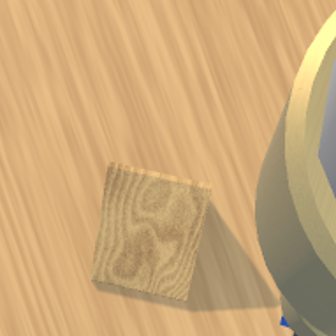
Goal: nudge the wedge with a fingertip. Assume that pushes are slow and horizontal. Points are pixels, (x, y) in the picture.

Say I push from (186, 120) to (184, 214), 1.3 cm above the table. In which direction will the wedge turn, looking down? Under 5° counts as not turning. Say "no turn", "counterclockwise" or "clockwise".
clockwise
